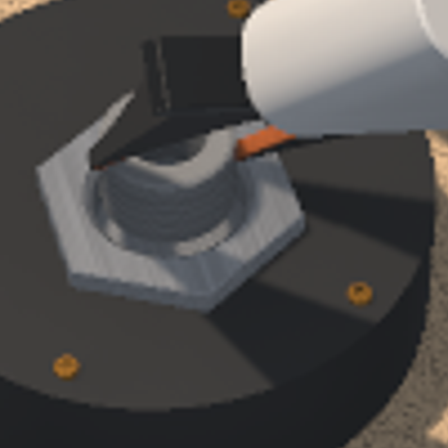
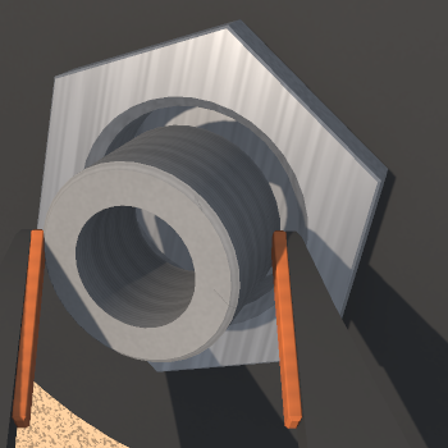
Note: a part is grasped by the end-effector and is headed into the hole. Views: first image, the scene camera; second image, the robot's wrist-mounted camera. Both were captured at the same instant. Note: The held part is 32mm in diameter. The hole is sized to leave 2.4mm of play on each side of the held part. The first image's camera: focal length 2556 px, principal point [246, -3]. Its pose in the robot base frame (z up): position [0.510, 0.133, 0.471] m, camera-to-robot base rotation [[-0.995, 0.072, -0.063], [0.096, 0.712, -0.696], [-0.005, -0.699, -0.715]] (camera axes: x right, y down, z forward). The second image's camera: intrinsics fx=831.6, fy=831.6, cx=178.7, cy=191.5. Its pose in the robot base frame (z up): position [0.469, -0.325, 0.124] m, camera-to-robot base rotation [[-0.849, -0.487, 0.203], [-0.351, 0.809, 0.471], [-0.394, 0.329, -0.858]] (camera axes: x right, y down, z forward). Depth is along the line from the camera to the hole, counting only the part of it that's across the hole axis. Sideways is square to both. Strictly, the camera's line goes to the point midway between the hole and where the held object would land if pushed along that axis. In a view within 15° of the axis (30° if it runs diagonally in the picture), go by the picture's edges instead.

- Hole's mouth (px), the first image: [168, 190]
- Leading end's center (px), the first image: [169, 190]
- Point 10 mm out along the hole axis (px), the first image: [167, 163]
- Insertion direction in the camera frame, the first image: [0.01, 0.70, 0.72]
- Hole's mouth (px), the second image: [188, 216]
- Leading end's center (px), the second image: [188, 217]
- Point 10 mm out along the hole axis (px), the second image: [163, 239]
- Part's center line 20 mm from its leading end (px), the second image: [135, 266]
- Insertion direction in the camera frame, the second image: [0.39, -0.33, 0.86]
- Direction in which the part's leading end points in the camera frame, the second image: [0.39, -0.33, 0.86]
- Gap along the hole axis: 0 mm
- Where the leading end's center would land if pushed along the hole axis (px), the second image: [188, 217]
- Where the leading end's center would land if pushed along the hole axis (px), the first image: [169, 191]
